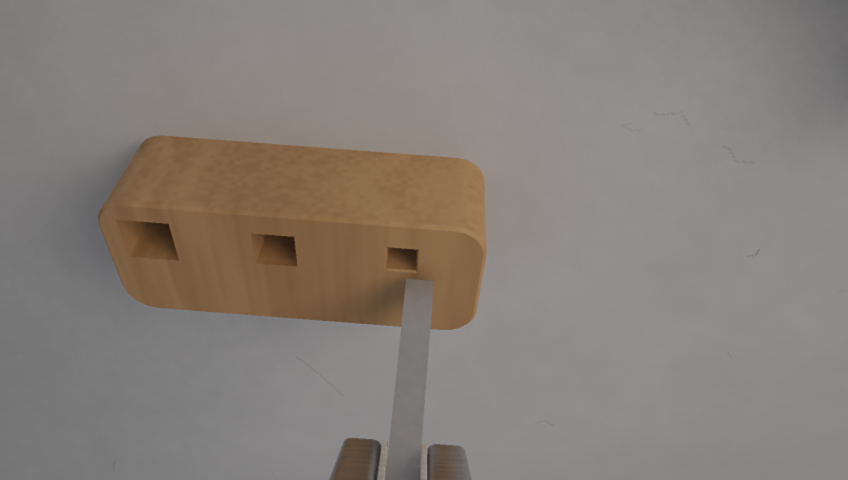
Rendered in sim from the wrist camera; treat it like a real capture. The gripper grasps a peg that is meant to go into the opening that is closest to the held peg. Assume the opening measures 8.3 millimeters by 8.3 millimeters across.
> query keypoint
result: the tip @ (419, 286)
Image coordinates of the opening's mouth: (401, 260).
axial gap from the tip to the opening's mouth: 2 mm
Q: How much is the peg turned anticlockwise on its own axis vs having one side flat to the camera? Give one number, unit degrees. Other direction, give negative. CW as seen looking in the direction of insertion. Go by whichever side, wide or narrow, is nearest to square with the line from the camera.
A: 0
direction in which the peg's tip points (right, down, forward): [0.08, -0.82, 0.57]
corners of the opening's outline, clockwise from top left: (386, 248), (417, 250), (415, 271), (385, 269)
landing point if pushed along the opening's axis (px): (420, 281)
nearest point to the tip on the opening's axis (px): (400, 264)
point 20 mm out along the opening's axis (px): (395, 317)
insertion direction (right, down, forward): [0.06, -0.69, 0.72]
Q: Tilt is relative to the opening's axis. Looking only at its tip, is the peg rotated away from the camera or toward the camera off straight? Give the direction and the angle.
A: Toward the camera, 12°
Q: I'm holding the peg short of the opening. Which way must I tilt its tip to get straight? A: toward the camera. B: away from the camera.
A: B
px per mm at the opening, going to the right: 3.7
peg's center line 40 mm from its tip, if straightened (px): (410, 412)
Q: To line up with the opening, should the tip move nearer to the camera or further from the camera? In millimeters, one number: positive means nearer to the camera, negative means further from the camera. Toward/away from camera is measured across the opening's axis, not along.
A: 8
